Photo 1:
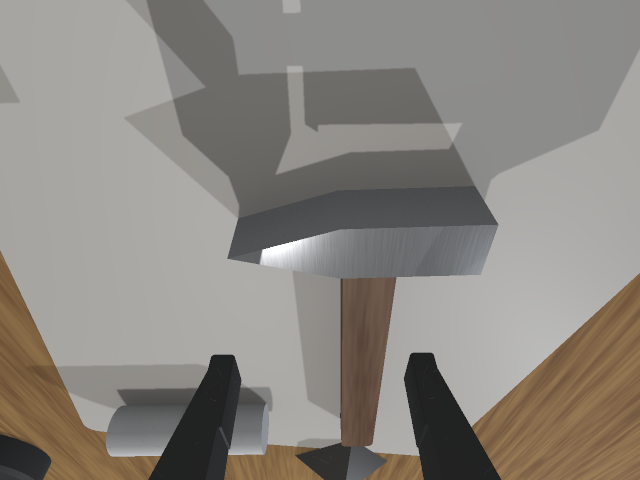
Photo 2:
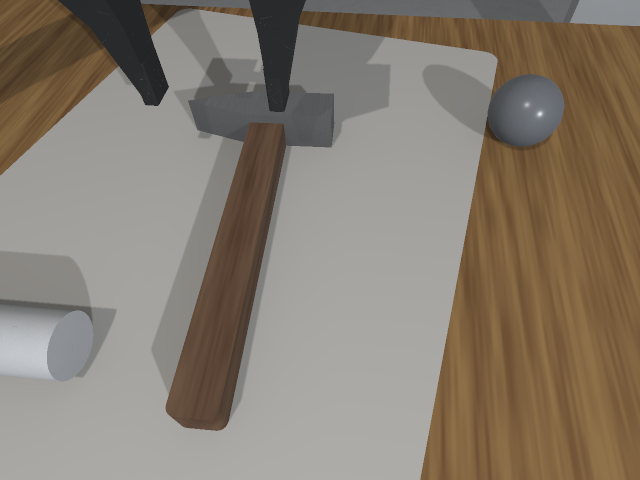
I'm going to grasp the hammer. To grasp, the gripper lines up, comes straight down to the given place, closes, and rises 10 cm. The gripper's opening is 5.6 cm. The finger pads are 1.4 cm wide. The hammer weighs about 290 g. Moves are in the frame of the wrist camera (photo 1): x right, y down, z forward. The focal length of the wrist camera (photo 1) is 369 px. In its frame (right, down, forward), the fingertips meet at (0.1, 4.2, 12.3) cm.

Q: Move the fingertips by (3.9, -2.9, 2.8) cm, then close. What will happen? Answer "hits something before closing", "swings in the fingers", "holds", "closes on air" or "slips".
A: hits something before closing

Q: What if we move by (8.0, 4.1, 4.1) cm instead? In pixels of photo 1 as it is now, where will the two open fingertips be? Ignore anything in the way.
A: (438, 428) and (563, 427)

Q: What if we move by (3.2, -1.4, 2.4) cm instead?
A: (331, 310) and (472, 309)

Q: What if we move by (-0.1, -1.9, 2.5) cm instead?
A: (249, 297) and (389, 296)

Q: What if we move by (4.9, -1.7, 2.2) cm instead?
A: (376, 304) and (518, 302)

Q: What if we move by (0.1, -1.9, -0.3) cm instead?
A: (240, 313) and (412, 312)

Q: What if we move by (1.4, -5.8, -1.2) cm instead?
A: (275, 188) and (462, 186)

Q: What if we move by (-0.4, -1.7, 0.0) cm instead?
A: (227, 317) and (395, 315)

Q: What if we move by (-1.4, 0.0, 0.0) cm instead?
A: (195, 367) and (363, 366)
